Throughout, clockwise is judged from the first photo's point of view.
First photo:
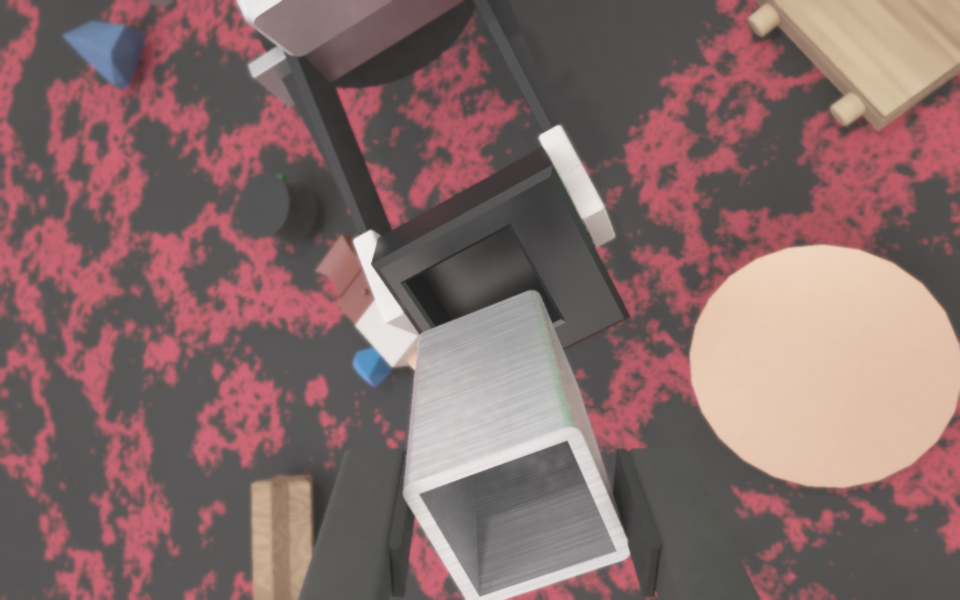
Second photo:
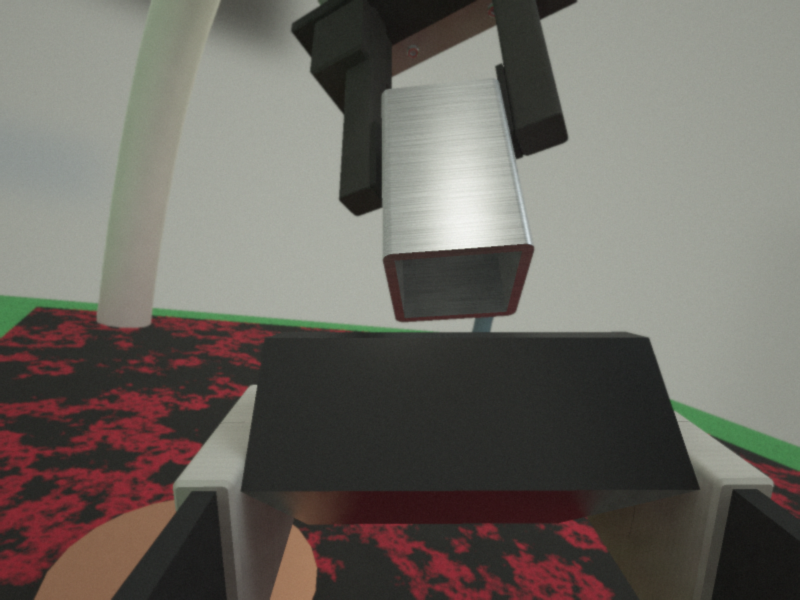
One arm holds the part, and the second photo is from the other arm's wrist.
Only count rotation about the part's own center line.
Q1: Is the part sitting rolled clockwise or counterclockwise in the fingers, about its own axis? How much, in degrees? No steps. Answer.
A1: Counterclockwise, 23°
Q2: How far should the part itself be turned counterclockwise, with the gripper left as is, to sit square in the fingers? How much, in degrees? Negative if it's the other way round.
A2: -23
